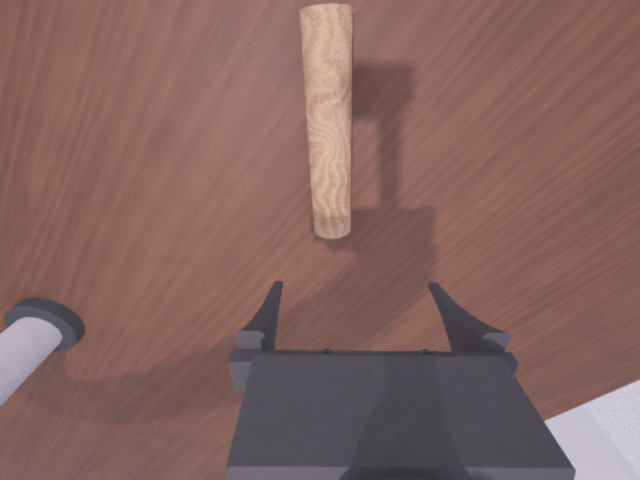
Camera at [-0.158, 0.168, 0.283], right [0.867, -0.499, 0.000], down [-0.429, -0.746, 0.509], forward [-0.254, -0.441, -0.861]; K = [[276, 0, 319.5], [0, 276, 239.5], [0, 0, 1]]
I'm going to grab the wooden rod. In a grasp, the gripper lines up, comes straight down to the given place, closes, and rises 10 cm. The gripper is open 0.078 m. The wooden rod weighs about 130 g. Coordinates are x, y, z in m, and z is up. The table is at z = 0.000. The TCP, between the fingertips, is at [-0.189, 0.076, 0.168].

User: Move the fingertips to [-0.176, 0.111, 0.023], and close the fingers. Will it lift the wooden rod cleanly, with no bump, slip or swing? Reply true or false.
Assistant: true

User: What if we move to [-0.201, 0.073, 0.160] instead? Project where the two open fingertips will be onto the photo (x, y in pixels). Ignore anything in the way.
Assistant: [269, 285] and [404, 287]

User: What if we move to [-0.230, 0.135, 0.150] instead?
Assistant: [159, 216] and [306, 218]

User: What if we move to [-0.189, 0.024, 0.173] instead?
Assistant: [329, 346] and [459, 347]

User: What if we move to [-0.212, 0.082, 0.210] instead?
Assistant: [215, 358] and [402, 359]

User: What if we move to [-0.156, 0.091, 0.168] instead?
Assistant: [322, 236] and [483, 237]

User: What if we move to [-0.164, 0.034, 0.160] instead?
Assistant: [357, 306] and [485, 307]

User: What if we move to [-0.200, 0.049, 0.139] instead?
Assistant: [295, 288] and [410, 289]
